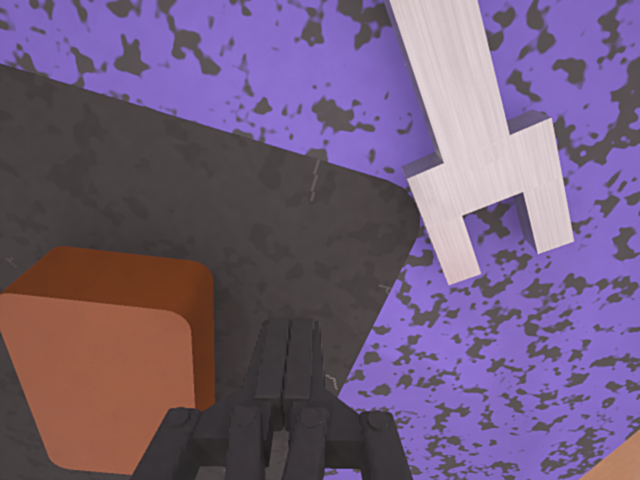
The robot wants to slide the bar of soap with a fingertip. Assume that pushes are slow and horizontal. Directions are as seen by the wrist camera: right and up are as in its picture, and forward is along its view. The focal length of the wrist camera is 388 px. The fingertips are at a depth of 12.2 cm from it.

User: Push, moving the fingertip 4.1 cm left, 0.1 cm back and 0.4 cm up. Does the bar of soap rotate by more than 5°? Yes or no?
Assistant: Yes

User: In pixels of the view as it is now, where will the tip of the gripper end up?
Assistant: (158, 322)

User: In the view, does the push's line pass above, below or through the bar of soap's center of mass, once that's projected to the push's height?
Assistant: Above it

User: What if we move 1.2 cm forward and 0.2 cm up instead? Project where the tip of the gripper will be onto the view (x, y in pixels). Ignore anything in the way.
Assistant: (294, 320)

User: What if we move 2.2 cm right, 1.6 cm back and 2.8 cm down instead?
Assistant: (368, 451)

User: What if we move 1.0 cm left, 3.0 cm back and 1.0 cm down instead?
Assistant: (239, 408)
